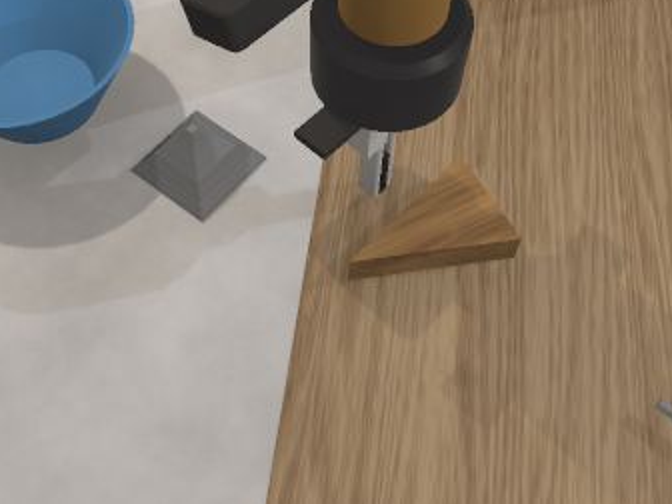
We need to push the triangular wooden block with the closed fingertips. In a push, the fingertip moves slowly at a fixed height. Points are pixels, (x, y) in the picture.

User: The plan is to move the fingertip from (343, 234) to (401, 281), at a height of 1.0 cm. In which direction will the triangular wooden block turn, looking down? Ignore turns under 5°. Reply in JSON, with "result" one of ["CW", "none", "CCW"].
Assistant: {"result": "CCW"}
